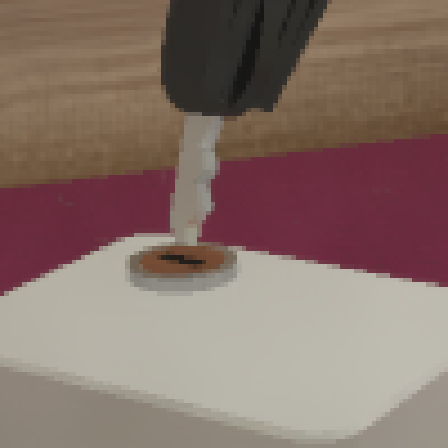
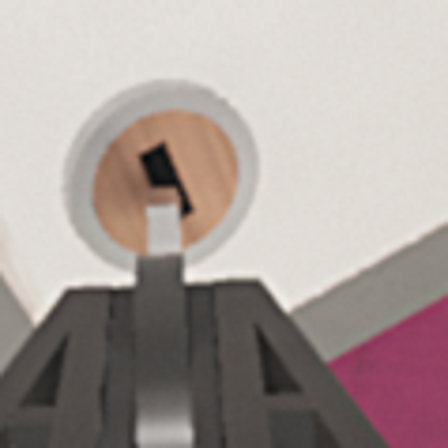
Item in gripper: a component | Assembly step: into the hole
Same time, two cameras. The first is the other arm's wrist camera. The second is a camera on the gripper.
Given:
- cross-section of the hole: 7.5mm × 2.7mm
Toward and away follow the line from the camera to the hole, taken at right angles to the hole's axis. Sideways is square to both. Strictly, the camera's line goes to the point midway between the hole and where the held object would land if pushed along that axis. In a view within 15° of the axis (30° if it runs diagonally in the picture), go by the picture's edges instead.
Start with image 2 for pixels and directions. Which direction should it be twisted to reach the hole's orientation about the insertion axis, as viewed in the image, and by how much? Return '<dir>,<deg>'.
counterclockwise,17.2
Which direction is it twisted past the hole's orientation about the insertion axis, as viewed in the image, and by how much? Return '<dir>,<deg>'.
clockwise,17.2
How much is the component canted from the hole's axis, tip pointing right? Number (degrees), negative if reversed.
20.2
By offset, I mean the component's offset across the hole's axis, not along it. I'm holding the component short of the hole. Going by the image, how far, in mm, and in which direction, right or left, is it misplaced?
1.1 mm, left
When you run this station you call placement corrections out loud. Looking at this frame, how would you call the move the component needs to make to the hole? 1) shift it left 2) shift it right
2
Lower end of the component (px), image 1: (186, 244)
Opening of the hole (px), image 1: (182, 260)
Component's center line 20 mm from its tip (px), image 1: (207, 113)
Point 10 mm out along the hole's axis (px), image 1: (178, 197)
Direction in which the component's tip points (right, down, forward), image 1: [-0.16, 0.98, 0.10]
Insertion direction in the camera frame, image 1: [0.05, 0.92, 0.40]
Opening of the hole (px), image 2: (166, 183)
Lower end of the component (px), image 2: (163, 199)
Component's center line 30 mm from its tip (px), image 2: (169, 427)
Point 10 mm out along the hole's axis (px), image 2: (210, 230)
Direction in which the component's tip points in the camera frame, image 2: [-0.03, -0.54, 0.84]
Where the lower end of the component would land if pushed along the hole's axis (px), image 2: (154, 189)
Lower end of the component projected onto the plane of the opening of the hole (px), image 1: (187, 258)
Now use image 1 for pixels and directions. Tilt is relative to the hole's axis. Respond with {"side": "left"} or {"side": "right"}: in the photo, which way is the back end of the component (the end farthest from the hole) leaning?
{"side": "right"}
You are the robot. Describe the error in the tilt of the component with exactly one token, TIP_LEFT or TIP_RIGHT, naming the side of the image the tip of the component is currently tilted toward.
TIP_LEFT
